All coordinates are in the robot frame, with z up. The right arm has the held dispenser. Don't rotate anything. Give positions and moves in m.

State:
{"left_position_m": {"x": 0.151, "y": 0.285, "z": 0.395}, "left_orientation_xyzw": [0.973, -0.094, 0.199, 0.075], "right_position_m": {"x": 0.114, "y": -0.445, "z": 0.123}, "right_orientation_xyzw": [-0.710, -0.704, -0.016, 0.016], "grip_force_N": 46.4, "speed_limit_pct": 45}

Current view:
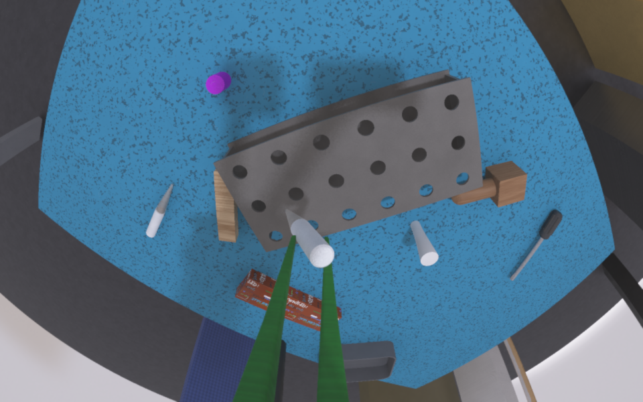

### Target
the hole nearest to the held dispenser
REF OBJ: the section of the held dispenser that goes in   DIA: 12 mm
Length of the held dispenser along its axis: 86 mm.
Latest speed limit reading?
45%
